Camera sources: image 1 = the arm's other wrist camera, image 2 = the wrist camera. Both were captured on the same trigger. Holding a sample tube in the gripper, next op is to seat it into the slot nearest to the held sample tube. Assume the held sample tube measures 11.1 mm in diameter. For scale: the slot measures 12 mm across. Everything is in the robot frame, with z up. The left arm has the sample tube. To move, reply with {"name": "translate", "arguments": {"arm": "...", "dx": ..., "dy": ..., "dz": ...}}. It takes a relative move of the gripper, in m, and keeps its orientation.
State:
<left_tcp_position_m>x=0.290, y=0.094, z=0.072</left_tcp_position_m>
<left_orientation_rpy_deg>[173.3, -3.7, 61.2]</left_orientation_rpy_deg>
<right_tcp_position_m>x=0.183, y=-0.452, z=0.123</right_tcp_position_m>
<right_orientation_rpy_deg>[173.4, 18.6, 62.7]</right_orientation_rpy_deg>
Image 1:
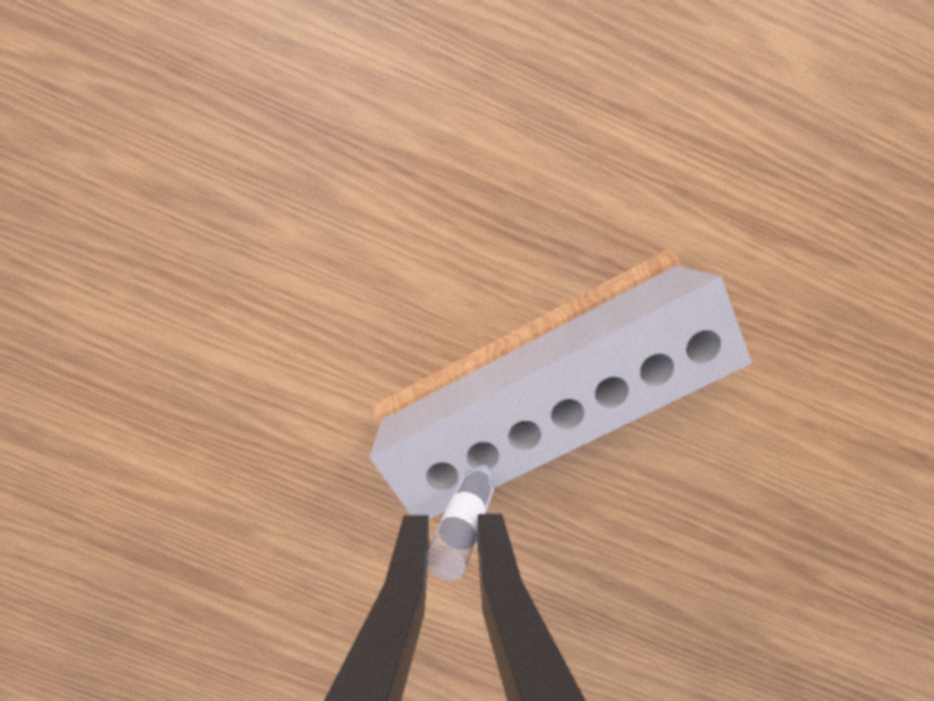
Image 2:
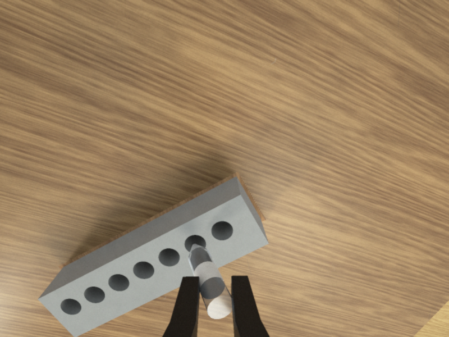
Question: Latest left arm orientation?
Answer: [173.3, -3.7, 61.2]
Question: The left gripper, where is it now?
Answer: x=0.290, y=0.094, z=0.072
